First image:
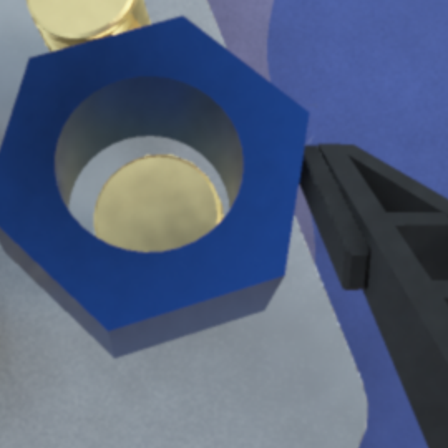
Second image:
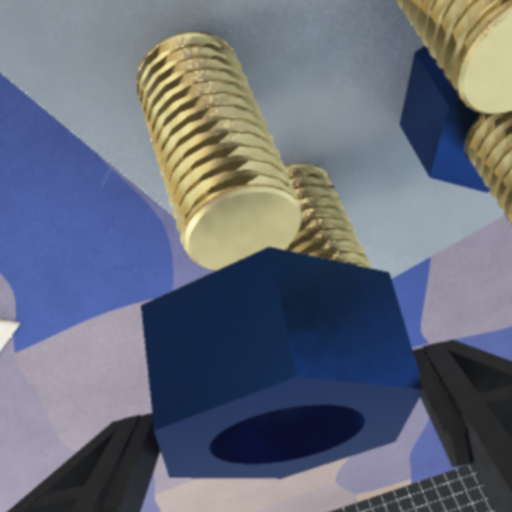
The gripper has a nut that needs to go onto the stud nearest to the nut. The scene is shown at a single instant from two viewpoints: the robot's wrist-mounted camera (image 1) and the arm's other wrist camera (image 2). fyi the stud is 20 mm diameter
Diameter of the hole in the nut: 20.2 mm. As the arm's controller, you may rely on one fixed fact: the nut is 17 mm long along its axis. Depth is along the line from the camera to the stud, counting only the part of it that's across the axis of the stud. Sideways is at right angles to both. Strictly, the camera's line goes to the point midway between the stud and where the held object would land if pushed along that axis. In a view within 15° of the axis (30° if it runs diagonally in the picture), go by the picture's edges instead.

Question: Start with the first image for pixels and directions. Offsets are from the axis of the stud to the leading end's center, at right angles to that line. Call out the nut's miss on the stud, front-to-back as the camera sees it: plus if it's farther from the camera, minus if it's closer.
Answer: -5 mm

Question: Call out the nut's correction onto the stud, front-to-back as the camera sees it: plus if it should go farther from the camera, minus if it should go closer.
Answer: +5 mm

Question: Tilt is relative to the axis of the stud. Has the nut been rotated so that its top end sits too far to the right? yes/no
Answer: yes

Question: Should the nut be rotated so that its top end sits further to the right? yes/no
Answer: no
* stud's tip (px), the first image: (156, 214)
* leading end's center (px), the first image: (149, 210)
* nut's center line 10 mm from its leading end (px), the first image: (148, 182)
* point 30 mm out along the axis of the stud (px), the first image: (123, 148)
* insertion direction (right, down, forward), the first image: [0.15, 0.38, 0.91]
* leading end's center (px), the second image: (265, 321)
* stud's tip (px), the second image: (245, 234)
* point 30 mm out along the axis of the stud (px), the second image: (304, 396)
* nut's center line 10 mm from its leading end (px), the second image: (278, 387)
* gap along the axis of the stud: 0.019 m
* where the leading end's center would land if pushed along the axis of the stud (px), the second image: (228, 219)
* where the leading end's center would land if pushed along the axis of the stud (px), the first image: (166, 245)
